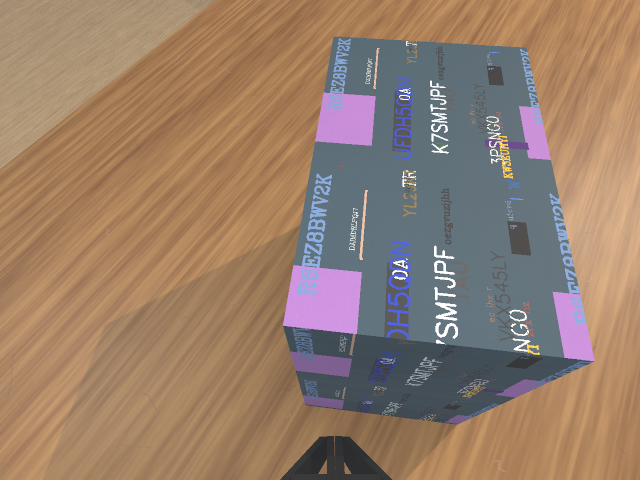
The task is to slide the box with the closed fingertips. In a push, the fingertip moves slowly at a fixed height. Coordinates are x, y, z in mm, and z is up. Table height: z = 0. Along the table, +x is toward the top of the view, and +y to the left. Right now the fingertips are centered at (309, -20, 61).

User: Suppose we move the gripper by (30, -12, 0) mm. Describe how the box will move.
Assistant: It slides along with almost no turn.
